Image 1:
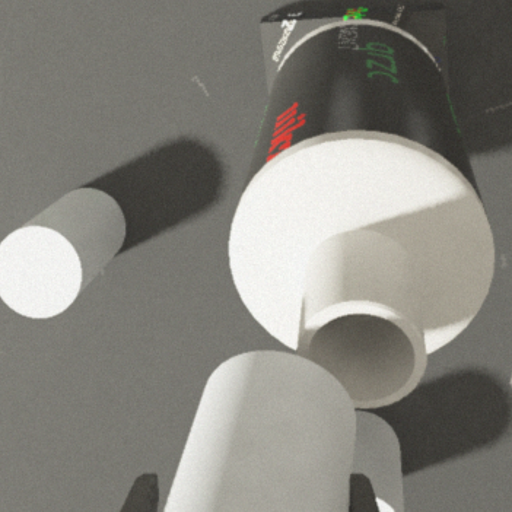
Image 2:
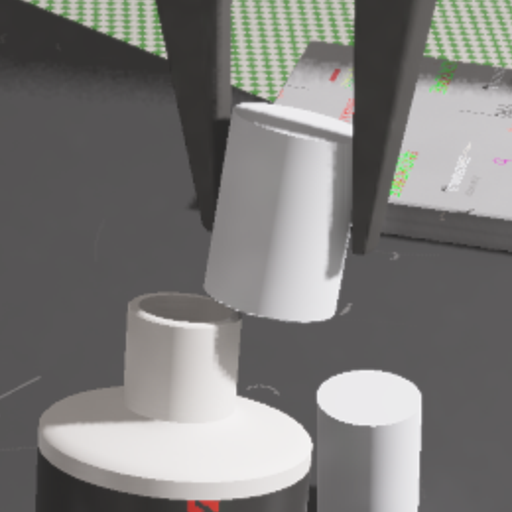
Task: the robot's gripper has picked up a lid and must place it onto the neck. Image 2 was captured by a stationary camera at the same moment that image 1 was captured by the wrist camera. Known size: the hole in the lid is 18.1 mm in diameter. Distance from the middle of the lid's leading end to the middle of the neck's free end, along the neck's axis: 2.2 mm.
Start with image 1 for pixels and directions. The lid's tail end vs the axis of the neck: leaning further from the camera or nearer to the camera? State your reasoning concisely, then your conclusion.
Leading end at [279, 410]
10 mm back along its center line: [264, 481]
If it were straight, that would be at [270, 479]
The difference has a component of 2.8 px further from the camera
At about 6.3 px/mm, that's 2.8 / 6.3 = 0.4 mm
Its tail end leans asin(0.4 / 10) = 2° that way, so its leading end points nearer to the camera
So: further
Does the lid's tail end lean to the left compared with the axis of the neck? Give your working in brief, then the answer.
Leading end at [279, 410]
10 mm back along its center line: [264, 481]
If it were straight, that would be at [270, 479]
The difference has a component of 6.4 px to the left
At about 8.16 px/mm, that's 6.4 / 8.16 = 0.8 mm
Its tail end leans asin(0.8 / 10) = 5° that way, so its leading end points to the right
So: yes
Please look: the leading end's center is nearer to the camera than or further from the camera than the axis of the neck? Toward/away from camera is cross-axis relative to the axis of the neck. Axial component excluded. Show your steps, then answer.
Image 1: leading end at [279, 410], neck at [361, 357]
Image 2: leading end at [269, 300], neck at [185, 308]
Let g be the gap along the axis, d the offset away from image 1's camera, and s the offset to the right in image 1
s ≈ -10.6 mm
In image 1 it looks 6.7 mm out along the axis: 0.68 g + 0.73 d + 0.05 s = 6.7
In image 2 it looks 2.6 mm out along the axis: 0.96 g + 0.25 d + 0.14 s = 2.6
Solving: g = 2.2 mm, d = 7.8 mm
So: further
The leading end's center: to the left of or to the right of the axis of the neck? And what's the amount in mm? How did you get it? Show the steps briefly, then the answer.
Leading end at [279, 410], neck at [361, 357]
Gap along the axis ≈ 2.2 mm
Pushed straight on, it lands at [281, 396]
Its miss has a component of 77.5 px to the left
Scale that way ≈ 7.31 px/mm
Offset = 77.5 / 7.31 = 10.6 mm
So: left, 10.6 mm
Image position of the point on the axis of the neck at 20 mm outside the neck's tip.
[362, 501]
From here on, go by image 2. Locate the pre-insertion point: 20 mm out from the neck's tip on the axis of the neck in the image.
[192, 184]
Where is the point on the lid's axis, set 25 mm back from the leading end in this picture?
[296, 148]
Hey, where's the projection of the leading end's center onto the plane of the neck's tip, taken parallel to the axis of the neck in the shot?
[268, 313]
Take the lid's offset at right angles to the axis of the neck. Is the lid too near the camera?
No
